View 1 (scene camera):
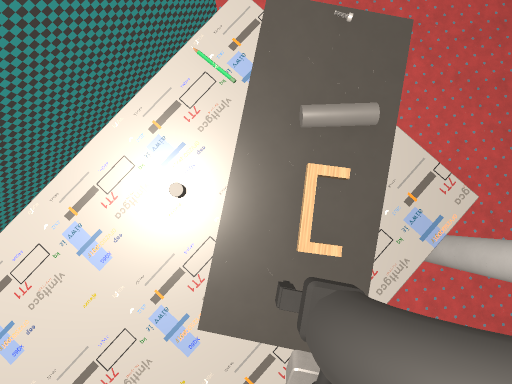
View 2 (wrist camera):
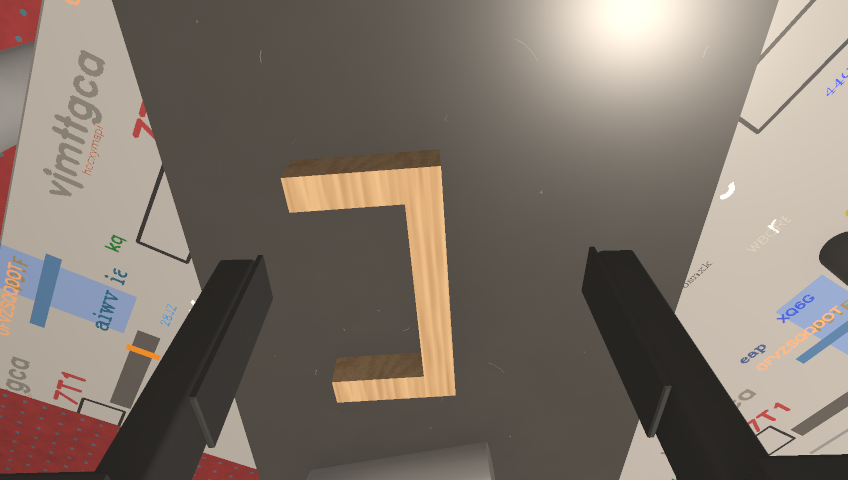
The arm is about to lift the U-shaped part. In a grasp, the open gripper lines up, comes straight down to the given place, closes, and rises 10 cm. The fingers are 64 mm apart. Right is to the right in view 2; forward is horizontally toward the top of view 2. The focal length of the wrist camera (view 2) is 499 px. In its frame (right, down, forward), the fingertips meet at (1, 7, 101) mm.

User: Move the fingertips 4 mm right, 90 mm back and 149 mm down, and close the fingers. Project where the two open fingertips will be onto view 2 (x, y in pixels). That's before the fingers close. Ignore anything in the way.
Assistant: (371, 249) and (487, 246)

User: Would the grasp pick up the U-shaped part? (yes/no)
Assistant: yes

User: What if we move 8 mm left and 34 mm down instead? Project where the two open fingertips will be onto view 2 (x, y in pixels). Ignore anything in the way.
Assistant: (269, 199) and (515, 193)

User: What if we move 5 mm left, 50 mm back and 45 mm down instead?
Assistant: (311, 317) and (504, 313)

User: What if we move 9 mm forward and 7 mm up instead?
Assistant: (251, 260) and (603, 251)

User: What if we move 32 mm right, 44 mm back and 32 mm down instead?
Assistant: (423, 331) and (634, 326)
